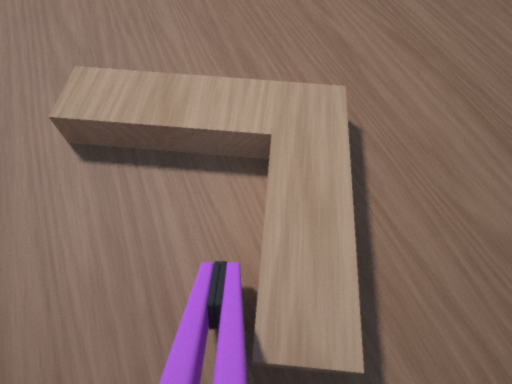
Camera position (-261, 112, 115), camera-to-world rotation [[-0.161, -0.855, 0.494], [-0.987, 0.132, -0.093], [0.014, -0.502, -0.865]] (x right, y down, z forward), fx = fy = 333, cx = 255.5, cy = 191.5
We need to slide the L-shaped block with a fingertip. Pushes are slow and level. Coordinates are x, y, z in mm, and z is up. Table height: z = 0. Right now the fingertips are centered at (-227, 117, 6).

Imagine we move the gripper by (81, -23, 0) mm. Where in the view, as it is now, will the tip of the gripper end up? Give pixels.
(252, 92)

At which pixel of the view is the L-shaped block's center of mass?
(240, 158)

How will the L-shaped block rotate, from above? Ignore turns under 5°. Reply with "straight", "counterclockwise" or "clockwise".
straight
